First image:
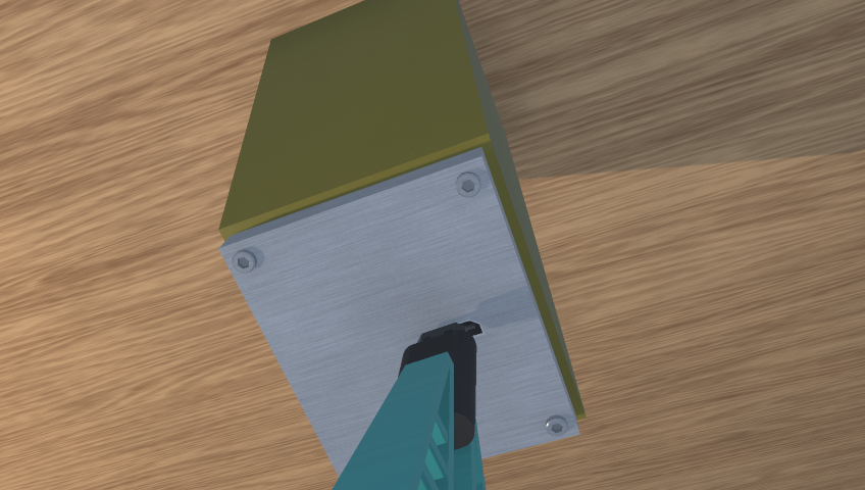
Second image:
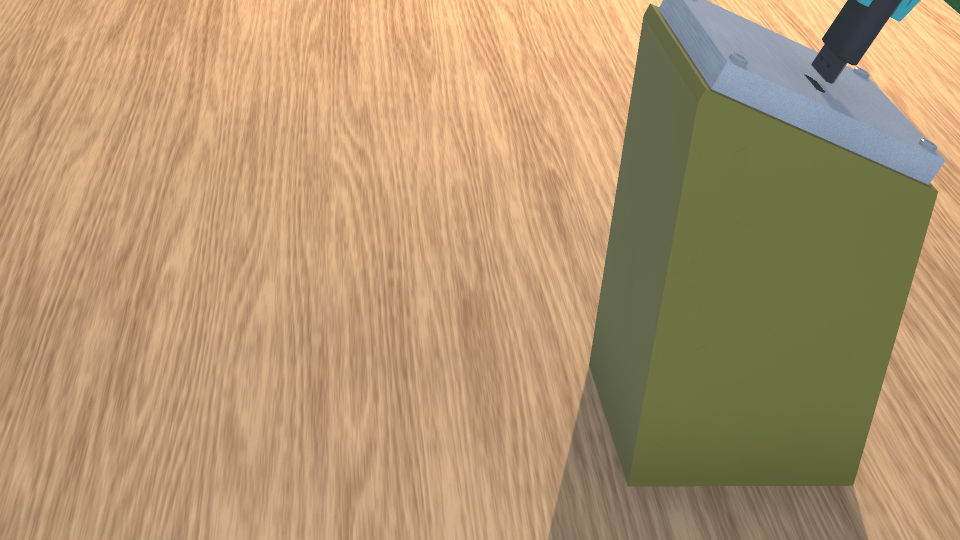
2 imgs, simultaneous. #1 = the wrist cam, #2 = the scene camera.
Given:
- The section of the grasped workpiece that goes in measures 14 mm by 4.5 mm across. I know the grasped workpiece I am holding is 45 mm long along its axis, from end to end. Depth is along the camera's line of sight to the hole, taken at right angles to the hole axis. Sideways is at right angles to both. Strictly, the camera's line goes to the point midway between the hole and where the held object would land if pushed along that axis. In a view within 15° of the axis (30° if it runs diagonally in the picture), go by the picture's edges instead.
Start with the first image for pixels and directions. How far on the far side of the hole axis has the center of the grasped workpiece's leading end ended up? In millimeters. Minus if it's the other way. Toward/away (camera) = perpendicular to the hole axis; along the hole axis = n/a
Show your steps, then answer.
The first image: leading end at (441, 334), hole at (455, 332)
The second image: leading end at (823, 75), hole at (815, 84)
Let g be the gap along the axis, d the offset away from the first image's camera, and s the offset to the right in the first image
s ≈ -3.7 mm
In the first image it looks 0.7 mm out along the axis: 0.49 g + 0.87 d + 0.02 s = 0.7
In the second image it looks 3.8 mm out along the axis: 0.98 g - 0.02 d - 0.19 s = 3.8
Solving: g = 3.1 mm, d = -0.9 mm
=> -0.9

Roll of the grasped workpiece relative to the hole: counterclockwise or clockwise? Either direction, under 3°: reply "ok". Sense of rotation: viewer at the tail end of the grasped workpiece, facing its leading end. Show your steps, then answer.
Across its leading end, its midline runs from (418, 342) to (465, 326)
Matched to the hole, that would run from (417, 341) to (466, 327)
So it's rolled about 2° counterclockwise
=> ok

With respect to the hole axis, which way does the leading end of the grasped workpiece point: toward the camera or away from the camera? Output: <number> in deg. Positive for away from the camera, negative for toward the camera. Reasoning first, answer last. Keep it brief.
Leading end at (441, 334)
10 mm back along its center line: (439, 352)
If it were straight, that would be at (439, 353)
The difference has a component of 1.1 px toward the camera
At about 3.37 px/mm, that's 1.1 / 3.37 = 0.3 mm
Its tail end leans asin(0.3 / 10) = 2° that way, so its leading end points away from the camera
=> 2
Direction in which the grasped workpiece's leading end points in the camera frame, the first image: [0.08, -0.35, 0.93]
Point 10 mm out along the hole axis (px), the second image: (831, 58)
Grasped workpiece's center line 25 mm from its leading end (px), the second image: (866, 12)
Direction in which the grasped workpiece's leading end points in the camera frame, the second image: [-0.47, 0.78, 0.41]
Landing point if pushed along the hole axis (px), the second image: (818, 83)
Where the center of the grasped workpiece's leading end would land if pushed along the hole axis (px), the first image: (442, 328)
